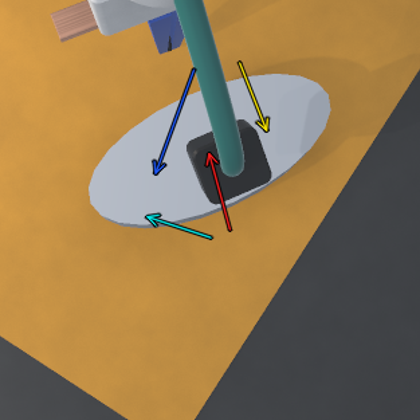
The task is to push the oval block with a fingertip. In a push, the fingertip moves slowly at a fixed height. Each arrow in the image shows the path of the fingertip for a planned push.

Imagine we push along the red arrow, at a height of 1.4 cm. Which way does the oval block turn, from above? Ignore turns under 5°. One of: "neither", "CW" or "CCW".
neither
